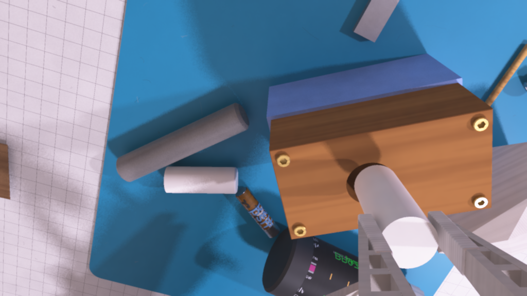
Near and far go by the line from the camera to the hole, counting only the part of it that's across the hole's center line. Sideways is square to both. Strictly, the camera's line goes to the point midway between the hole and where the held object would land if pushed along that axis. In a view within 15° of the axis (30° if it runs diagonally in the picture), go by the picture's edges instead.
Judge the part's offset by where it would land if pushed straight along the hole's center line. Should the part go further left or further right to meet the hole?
left
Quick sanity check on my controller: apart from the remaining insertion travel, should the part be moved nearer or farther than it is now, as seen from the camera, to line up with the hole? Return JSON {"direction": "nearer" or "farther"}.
{"direction": "farther"}
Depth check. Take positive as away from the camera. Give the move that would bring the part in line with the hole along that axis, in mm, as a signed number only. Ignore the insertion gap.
+5.0
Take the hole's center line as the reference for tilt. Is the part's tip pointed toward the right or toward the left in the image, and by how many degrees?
Toward the left, 3°
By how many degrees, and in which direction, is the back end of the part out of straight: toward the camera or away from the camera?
8°, toward the camera
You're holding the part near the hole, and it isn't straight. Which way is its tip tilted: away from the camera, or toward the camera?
away
